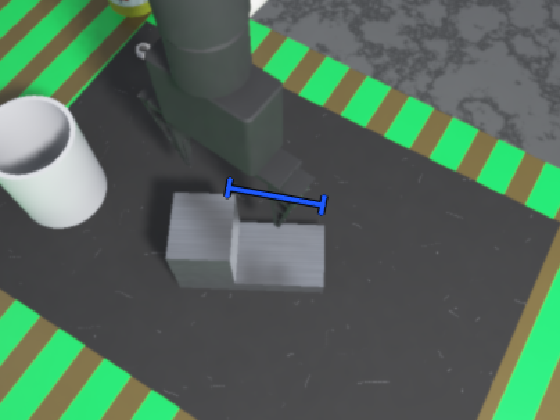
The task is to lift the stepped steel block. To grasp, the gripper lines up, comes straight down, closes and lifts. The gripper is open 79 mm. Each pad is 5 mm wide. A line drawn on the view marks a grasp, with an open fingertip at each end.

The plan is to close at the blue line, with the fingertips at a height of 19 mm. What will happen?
The fingers miss it, and close on air.
